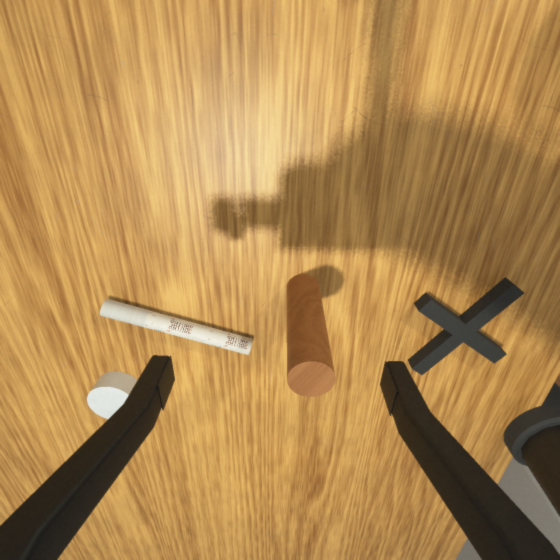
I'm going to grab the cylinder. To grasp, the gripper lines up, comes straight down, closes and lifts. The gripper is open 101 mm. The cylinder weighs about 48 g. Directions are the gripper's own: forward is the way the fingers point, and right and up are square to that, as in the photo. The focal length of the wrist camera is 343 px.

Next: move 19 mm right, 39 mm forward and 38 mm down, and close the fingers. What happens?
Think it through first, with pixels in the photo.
Open fingertips: [228, 370] and [387, 374]
Their height above the table: 107 mm
Way in: clear.
The fingers overlap it by 6 mm from their tips.
Width at the pads: 29 mm
Once gripped, the pads press on it head-on.
Weight: about 48 g
Center of mass: [306, 325], 1 mm horizontally from the middle of where it's gripped
The pads can hold that.
Answer: It's held firmly, and lifts cleanly.

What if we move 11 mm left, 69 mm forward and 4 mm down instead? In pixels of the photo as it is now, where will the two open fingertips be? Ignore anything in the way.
[186, 298] and [338, 301]

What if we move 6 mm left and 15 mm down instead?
[164, 389] and [364, 394]

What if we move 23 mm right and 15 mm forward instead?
[226, 348] and [419, 352]

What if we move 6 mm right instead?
[184, 368] and [393, 373]

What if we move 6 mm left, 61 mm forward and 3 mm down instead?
[192, 304] and [348, 308]

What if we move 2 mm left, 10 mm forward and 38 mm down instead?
[182, 405] and [362, 409]

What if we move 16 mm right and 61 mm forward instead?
[225, 300] and [383, 304]
